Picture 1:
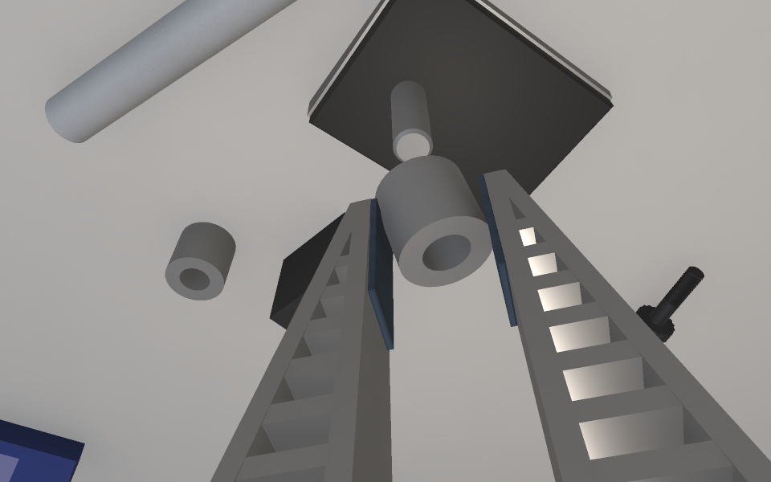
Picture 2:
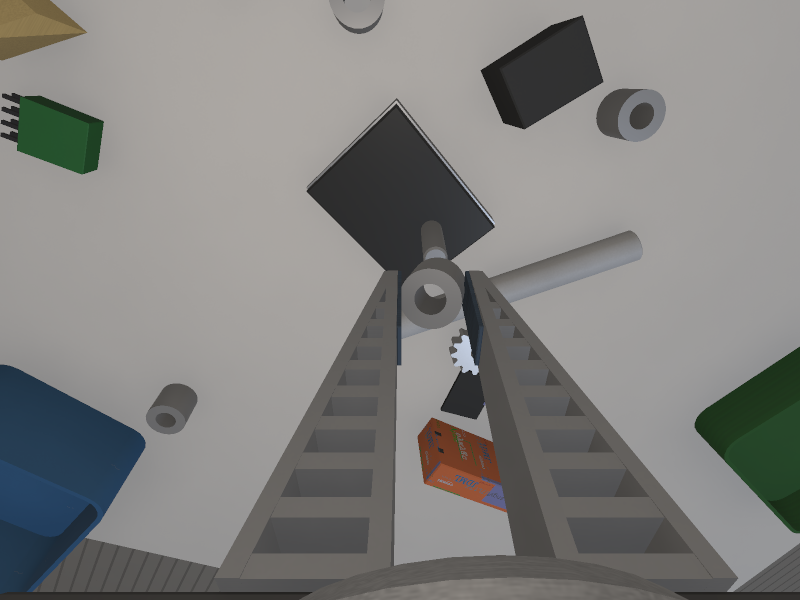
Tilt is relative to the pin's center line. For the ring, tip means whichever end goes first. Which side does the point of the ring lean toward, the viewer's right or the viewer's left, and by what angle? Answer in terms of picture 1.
The viewer's left, 13°
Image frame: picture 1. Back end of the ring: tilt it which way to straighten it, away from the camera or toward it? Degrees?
Toward the camera, 12°
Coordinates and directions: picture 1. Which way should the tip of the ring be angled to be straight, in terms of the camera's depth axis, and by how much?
Away from the camera, 12°
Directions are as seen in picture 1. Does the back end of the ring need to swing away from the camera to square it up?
No
